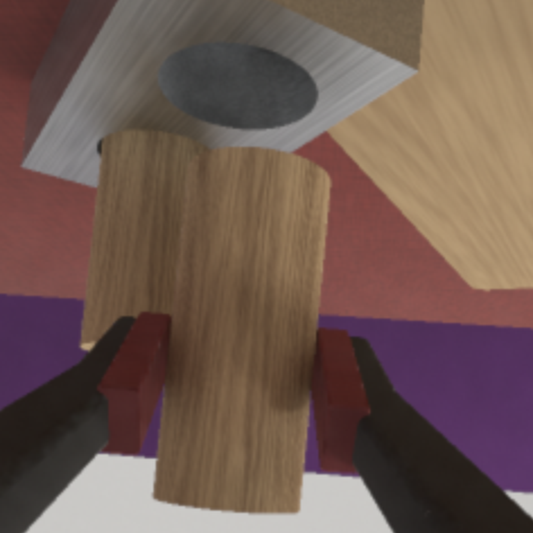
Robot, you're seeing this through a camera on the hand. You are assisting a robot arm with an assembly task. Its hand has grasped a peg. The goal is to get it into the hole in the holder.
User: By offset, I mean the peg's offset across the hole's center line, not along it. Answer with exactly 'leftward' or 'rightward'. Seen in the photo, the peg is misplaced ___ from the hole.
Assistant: rightward
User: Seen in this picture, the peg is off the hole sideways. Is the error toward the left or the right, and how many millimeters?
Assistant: Toward the right, 6.2 mm
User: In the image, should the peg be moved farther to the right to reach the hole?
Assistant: No
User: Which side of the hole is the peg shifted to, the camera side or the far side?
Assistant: The far side, 5.9 mm.
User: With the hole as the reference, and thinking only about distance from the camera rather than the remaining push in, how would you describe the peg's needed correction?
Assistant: Closer to the camera
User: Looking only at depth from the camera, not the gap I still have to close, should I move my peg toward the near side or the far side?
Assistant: Toward the near side.
